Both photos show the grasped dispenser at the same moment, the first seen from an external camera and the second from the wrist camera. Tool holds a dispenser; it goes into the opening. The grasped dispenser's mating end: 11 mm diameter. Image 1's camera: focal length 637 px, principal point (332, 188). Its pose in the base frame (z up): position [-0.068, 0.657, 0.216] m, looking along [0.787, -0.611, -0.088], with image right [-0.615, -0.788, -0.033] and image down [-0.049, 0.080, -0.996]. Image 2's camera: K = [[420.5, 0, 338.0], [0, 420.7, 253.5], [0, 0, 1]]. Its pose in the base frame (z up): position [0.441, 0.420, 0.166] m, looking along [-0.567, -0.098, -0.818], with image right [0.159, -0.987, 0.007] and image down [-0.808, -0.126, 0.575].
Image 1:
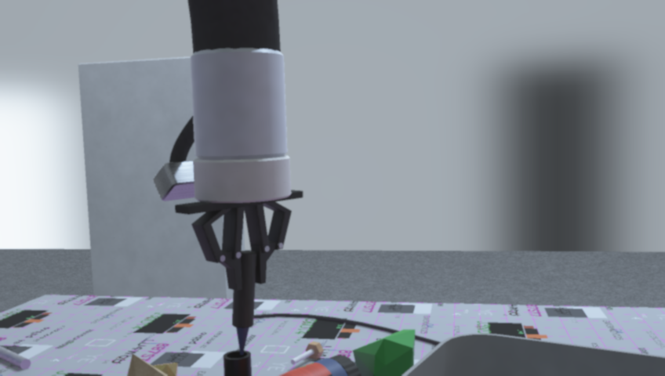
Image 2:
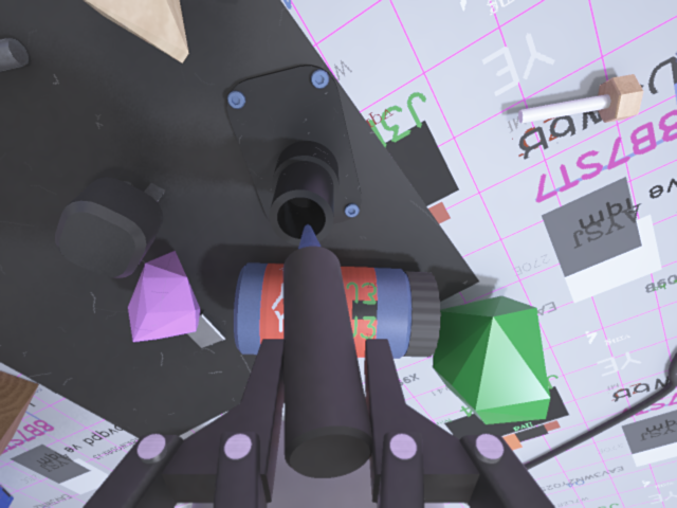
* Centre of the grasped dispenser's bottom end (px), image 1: (241, 354)
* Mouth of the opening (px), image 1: (237, 354)
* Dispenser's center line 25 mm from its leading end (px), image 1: (242, 323)
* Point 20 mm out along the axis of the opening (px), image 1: (235, 330)
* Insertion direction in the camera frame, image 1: [0.03, 1.00, 0.09]
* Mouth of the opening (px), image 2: (301, 218)
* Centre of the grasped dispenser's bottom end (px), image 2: (307, 227)
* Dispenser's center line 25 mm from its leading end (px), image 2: (312, 272)
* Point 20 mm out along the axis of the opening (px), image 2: (297, 252)
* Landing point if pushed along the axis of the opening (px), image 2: (307, 227)
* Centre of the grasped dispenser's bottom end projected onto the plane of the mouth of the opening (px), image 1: (241, 354)
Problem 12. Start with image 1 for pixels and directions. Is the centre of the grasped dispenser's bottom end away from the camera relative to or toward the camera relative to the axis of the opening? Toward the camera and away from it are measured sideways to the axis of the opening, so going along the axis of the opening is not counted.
Toward
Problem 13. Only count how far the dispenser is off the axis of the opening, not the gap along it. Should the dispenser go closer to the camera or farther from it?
Farther
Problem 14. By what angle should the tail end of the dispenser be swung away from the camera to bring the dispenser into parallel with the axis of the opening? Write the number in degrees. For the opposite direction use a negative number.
-3.6
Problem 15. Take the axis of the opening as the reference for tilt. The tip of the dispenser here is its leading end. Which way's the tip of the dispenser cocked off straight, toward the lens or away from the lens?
Toward
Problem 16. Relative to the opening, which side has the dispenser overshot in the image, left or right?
Right
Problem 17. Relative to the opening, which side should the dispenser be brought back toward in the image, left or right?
Left
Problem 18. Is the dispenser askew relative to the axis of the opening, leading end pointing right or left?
Left
